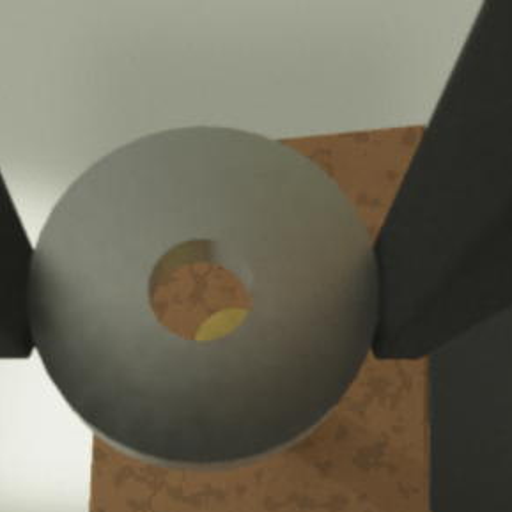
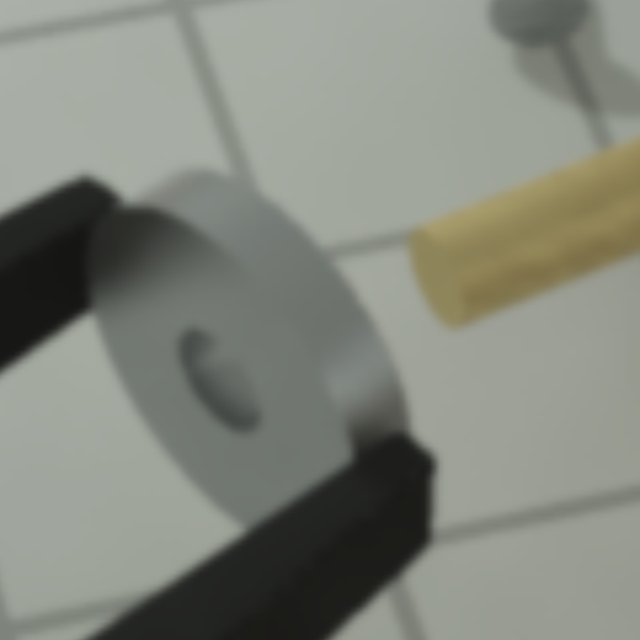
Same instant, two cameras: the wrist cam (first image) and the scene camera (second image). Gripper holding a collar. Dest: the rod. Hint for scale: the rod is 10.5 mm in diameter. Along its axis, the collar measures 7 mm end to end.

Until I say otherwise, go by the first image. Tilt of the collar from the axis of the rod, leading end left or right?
left
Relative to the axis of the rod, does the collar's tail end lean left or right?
right
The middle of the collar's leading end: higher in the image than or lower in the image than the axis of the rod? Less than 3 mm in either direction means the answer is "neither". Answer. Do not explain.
neither
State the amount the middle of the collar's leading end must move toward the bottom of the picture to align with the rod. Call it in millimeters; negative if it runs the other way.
0.1
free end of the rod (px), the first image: (231, 346)
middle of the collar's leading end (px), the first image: (200, 309)
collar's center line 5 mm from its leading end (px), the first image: (201, 296)
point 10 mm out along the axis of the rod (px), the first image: (215, 326)
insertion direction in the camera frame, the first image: [0.30, 0.17, 0.94]
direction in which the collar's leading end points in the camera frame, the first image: [0.06, 0.18, 0.98]
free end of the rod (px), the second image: (435, 278)
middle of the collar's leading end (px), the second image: (277, 342)
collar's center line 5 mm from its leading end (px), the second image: (237, 368)
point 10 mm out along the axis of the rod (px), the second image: (344, 315)
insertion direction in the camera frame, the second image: [0.86, -0.37, 0.34]
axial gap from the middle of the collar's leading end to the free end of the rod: 17.1 mm
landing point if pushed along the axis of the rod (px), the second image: (435, 277)
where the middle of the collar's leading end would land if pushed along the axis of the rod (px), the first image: (231, 346)
